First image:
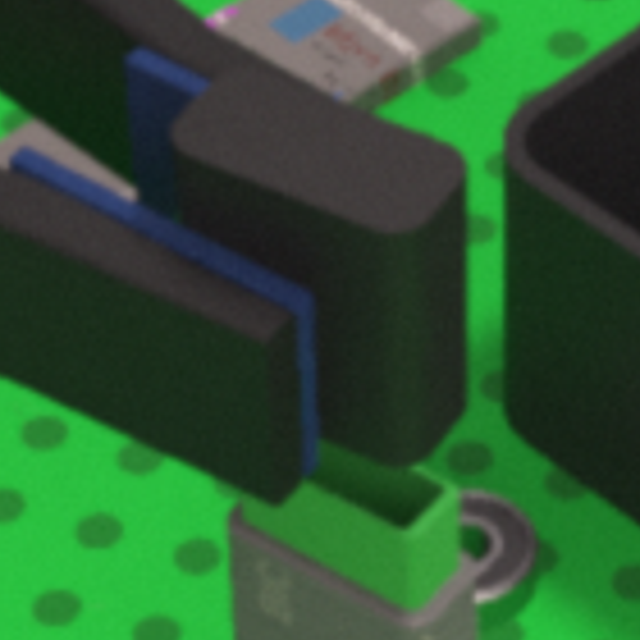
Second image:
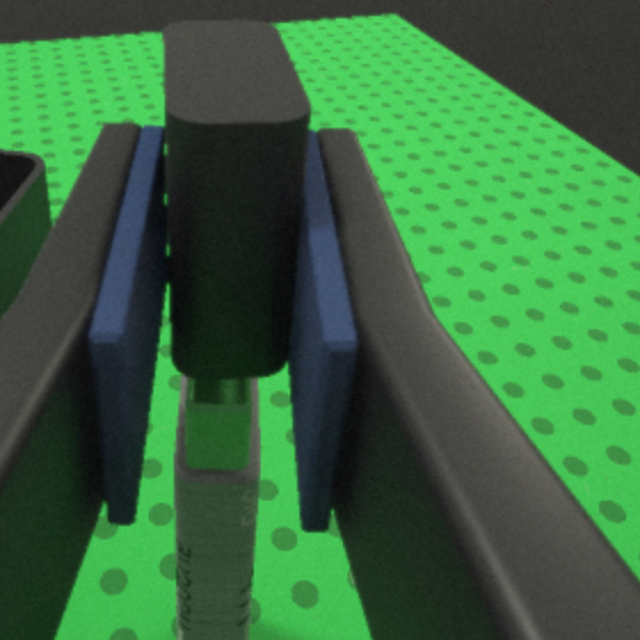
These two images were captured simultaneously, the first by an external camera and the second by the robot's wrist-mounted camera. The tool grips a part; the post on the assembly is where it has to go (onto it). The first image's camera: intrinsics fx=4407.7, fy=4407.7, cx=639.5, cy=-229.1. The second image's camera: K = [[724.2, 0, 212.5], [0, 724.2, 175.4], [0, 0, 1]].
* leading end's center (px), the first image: (327, 385)
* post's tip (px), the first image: (347, 467)
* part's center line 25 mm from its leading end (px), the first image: (320, 186)
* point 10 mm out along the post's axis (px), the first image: (345, 391)
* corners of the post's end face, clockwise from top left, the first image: (233, 444), (284, 395), (463, 490), (413, 542)
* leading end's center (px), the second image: (222, 298)
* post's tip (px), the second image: (220, 347)
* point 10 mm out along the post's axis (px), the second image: (222, 285)
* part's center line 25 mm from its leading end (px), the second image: (227, 105)
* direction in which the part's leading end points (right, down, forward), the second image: [-0.01, 0.86, 0.51]
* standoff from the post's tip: 10 mm
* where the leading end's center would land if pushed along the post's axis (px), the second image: (220, 359)
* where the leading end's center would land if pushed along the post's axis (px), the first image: (330, 458)

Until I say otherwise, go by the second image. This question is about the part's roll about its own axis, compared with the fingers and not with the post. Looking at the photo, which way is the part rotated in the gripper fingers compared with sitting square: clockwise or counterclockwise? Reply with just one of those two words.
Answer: counterclockwise

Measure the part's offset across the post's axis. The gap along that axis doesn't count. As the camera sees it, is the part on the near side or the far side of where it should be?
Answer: the near side

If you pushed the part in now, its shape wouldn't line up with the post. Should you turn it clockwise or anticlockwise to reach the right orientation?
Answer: Turn it clockwise.

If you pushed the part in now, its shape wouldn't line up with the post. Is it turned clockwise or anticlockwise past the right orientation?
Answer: It's turned anticlockwise past it.
